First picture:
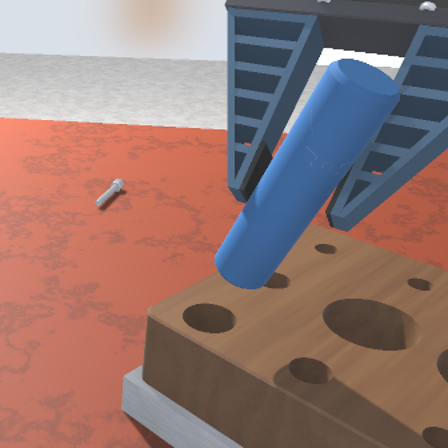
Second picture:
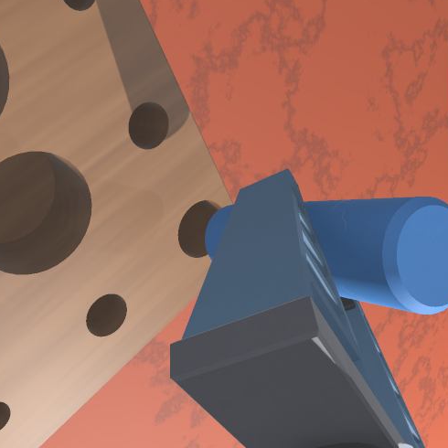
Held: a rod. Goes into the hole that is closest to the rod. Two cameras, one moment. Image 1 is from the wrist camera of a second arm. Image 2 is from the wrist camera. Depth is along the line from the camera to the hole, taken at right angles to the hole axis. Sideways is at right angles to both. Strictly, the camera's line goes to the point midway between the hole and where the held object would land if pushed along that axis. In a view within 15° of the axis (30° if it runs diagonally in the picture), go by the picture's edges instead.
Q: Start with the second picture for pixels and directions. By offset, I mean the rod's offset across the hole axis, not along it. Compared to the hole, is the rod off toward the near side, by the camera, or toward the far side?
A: Toward the near side, 9 mm.
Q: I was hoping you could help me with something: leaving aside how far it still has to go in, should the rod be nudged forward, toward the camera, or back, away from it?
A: back
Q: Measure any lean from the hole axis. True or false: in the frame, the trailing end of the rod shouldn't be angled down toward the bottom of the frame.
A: False
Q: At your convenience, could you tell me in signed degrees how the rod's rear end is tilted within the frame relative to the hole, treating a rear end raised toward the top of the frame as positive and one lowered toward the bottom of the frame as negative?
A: +9°
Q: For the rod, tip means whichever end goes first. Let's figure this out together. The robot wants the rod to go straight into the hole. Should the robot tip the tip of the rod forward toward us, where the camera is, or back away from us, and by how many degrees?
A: Forward toward us, 19 degrees.
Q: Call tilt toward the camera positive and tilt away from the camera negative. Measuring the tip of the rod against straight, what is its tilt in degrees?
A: -19°
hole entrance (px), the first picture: [209, 317]
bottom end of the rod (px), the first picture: [239, 271]
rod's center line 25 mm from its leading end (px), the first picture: [269, 225]
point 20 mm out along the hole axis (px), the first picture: [215, 279]
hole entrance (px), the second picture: [202, 229]
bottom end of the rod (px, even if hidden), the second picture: [233, 238]
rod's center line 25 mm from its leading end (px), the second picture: [272, 241]
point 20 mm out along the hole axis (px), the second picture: [235, 244]
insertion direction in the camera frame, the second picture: [-0.55, -0.22, 0.80]
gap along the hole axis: 26 mm
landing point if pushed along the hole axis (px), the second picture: [189, 218]
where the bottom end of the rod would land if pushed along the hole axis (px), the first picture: [229, 323]
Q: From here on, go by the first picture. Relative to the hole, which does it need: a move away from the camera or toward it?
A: away
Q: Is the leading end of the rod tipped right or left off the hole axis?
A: left
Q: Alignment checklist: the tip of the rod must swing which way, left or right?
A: right
